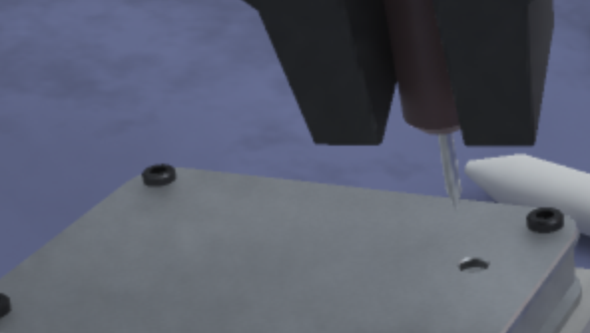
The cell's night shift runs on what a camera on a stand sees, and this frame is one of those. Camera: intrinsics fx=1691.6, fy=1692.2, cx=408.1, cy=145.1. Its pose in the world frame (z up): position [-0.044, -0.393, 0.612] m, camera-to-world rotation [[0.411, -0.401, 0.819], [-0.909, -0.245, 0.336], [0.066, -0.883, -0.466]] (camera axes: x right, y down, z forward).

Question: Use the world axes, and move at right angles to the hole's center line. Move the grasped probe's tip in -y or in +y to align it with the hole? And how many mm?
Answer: -y, 2.1 mm
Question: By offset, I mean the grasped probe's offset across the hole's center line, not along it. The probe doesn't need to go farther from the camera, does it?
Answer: No, it doesn't.
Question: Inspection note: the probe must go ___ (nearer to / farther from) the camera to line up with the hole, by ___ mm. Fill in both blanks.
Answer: Nearer to, 1.4 mm
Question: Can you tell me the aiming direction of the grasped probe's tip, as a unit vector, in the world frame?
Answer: [0.10, -0.18, -0.98]
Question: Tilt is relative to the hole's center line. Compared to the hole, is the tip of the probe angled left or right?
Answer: Right.
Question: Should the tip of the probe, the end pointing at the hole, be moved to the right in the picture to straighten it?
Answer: No
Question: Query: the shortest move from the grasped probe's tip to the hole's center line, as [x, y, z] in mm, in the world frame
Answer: [-0.6, -2.1, 0.4]
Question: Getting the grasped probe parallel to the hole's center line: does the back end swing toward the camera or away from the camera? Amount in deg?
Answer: Away, 5°
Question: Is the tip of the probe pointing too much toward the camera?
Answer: No
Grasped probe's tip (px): (456, 209)
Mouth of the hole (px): (473, 264)
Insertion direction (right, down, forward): [0.09, 0.91, 0.40]
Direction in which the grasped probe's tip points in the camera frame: [0.14, 0.87, 0.48]
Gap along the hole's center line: 8.3 mm
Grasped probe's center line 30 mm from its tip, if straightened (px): (439, 11)
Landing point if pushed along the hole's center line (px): (461, 261)
